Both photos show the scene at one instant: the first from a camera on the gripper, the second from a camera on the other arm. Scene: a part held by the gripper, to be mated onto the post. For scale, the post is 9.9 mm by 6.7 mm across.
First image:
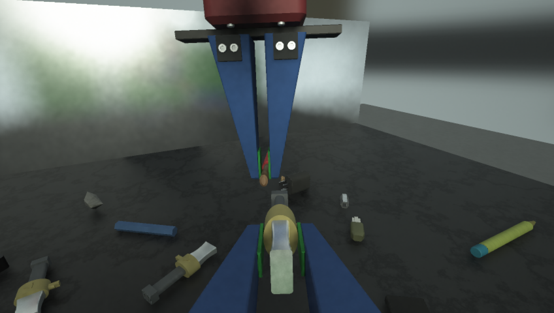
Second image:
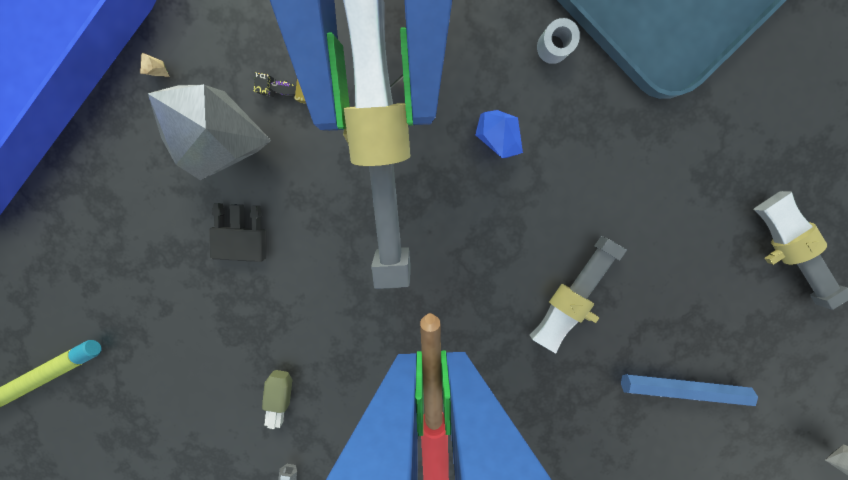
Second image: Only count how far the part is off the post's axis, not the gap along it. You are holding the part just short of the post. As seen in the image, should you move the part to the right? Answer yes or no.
Yes
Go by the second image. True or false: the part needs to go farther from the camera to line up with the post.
False
